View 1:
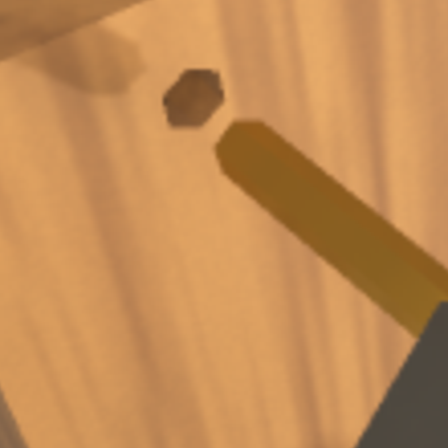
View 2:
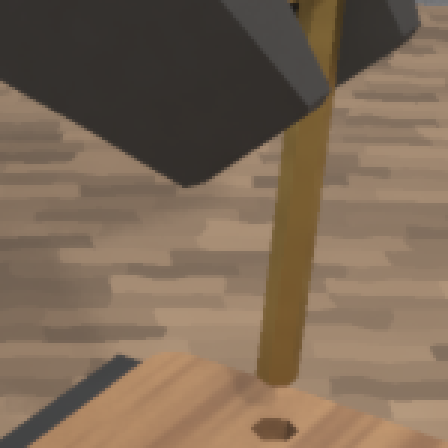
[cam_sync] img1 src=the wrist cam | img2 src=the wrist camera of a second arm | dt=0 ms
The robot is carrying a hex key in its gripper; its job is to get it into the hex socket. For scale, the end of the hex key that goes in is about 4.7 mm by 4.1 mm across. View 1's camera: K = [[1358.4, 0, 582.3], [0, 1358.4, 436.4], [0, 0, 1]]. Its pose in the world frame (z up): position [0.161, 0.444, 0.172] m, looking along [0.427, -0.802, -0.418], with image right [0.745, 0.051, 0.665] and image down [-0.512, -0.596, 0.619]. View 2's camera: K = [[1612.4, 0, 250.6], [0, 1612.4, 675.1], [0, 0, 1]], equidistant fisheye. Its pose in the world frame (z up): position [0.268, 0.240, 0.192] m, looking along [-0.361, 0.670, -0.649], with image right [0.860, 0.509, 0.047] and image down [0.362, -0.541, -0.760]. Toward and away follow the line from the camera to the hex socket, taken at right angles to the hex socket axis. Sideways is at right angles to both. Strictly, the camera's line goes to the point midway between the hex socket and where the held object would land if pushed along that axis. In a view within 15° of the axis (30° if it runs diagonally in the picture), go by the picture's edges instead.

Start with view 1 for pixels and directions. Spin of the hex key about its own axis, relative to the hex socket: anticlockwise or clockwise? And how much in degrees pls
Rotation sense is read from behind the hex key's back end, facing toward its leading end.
5 degrees anticlockwise
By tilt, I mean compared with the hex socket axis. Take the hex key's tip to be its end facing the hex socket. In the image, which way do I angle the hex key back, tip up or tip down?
Tip up
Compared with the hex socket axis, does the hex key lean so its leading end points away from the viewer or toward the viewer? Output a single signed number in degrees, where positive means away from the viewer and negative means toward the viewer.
4
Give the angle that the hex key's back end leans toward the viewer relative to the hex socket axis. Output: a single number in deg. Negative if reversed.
4
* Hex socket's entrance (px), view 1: (194, 99)
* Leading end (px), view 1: (239, 145)
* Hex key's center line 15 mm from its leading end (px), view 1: (365, 248)
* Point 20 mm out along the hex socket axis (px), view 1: (356, 252)
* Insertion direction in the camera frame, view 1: [-0.66, -0.62, 0.42]
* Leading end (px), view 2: (276, 379)
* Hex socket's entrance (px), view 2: (274, 429)
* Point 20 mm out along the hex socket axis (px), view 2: (284, 271)
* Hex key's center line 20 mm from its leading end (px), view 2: (296, 211)
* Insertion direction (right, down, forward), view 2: [-0.05, 0.76, 0.65]
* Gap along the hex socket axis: 6 mm
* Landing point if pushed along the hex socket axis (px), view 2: (273, 428)
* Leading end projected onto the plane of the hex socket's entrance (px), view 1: (190, 98)
